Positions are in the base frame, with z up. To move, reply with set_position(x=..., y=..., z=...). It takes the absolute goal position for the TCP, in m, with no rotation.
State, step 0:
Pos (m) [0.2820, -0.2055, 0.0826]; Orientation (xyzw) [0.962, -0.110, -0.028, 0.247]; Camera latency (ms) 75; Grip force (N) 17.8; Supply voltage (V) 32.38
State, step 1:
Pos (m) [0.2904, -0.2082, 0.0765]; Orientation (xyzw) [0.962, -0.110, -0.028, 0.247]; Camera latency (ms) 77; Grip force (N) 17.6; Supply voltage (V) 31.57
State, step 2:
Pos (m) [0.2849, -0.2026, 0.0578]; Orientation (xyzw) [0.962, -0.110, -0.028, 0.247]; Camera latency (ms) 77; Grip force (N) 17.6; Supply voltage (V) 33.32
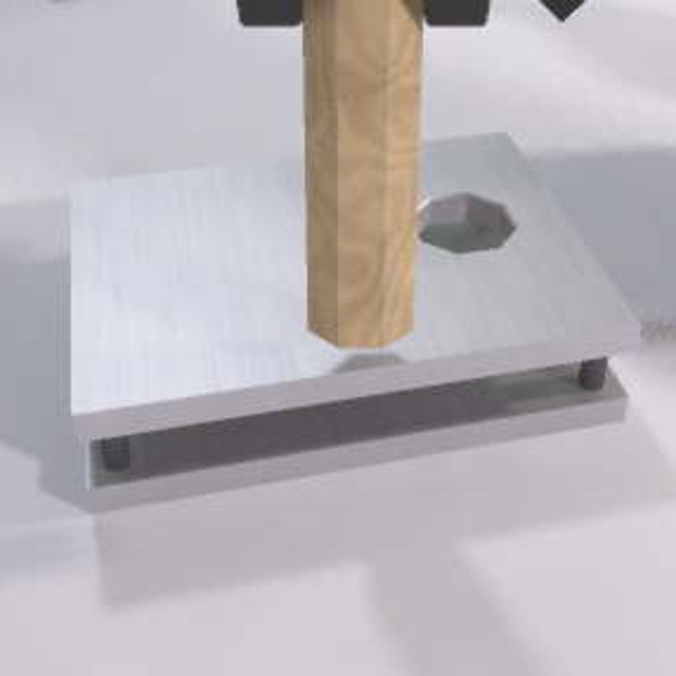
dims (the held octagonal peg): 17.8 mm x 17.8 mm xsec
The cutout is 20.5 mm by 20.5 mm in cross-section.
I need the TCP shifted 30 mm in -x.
set_position(x=0.2549, y=-0.2026, z=0.0578)
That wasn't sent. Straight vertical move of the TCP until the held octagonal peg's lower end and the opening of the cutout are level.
set_position(x=0.2849, y=-0.2026, z=0.0483)
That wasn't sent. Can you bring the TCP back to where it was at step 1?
set_position(x=0.2904, y=-0.2082, z=0.0765)
